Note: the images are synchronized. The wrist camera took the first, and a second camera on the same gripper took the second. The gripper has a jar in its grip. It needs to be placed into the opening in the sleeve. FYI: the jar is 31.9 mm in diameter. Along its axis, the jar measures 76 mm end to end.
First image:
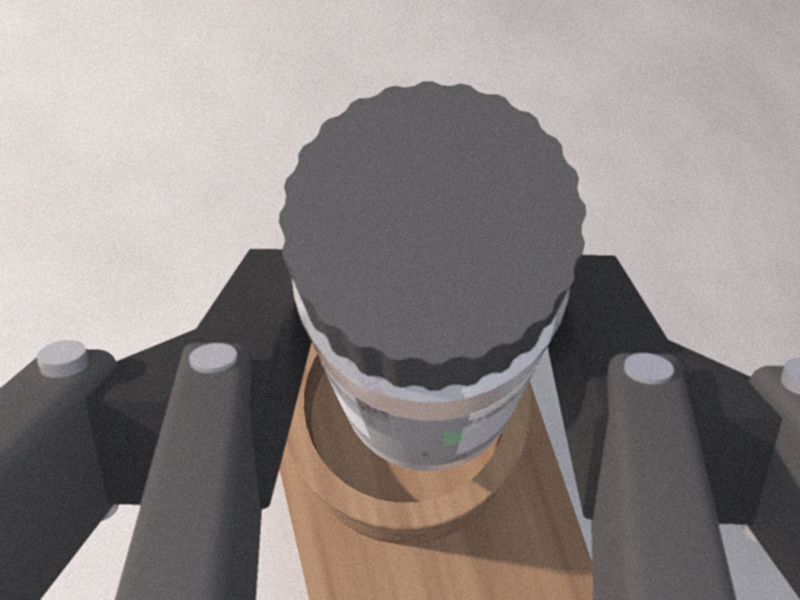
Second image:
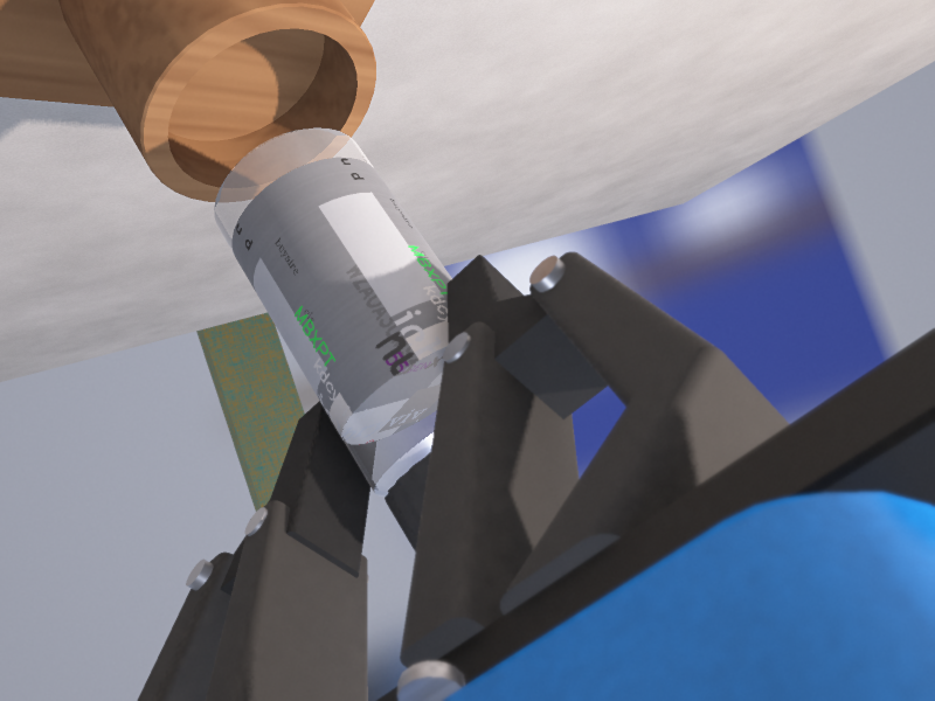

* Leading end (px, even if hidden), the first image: (428, 385)
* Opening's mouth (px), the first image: (405, 399)
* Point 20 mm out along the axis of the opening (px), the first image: (404, 372)
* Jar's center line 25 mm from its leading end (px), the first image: (428, 350)
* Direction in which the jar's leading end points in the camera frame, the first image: [0.03, 0.31, 0.95]
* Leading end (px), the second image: (287, 184)
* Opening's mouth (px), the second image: (268, 116)
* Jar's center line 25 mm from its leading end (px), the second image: (349, 279)
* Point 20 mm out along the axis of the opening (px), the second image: (316, 188)
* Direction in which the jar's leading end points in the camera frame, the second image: [-0.54, -0.79, 0.30]
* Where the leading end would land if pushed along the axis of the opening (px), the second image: (252, 129)
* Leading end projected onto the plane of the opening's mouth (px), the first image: (426, 404)

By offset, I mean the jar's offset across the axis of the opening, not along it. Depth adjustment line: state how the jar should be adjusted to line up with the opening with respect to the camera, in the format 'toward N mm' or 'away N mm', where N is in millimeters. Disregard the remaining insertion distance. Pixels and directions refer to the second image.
toward 1 mm

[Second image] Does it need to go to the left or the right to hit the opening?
right

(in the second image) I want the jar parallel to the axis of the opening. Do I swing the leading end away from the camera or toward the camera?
Toward

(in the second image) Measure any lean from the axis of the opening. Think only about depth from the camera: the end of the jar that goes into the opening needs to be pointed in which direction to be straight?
Toward the camera
